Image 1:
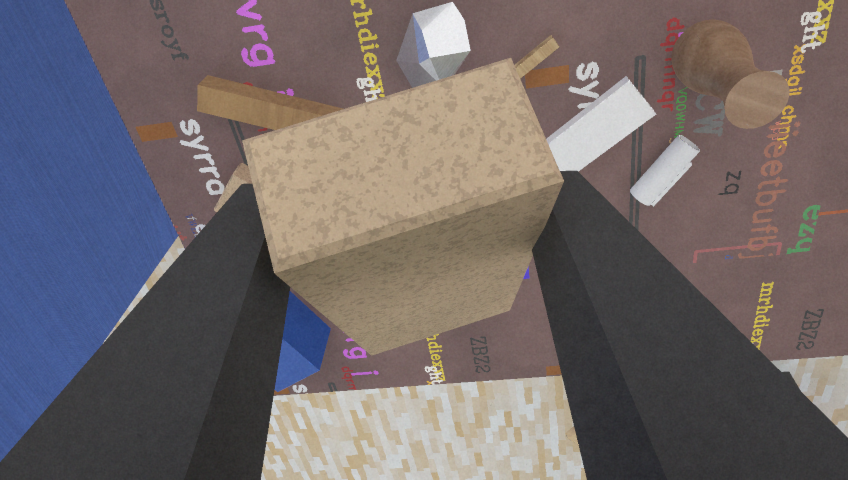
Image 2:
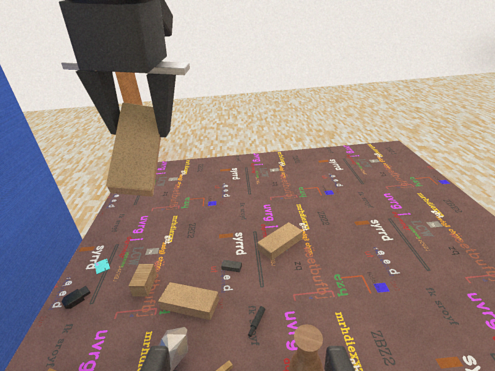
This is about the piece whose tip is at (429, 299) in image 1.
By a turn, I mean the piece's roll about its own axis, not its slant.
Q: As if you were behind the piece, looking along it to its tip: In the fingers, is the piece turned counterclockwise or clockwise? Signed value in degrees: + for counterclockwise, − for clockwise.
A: 15
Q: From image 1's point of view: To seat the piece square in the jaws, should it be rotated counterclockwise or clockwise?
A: Clockwise
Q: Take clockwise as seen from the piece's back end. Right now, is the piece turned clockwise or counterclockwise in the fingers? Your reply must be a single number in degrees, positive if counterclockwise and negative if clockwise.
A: 15
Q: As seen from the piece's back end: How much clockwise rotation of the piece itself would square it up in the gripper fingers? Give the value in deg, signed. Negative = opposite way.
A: 15
